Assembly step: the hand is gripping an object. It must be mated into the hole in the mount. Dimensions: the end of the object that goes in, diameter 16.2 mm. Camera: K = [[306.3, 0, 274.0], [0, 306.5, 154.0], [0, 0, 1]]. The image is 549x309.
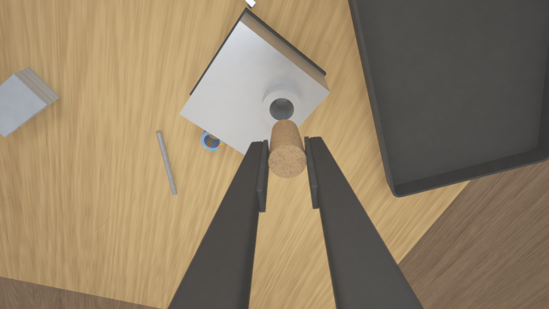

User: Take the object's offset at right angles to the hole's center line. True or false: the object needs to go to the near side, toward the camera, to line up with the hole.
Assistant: False
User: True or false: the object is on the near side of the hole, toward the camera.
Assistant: True
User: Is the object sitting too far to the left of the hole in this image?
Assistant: No
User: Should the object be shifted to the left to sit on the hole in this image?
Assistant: Yes
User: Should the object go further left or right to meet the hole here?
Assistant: left
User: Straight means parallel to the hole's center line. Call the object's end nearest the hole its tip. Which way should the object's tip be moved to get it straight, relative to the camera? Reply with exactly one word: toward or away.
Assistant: toward
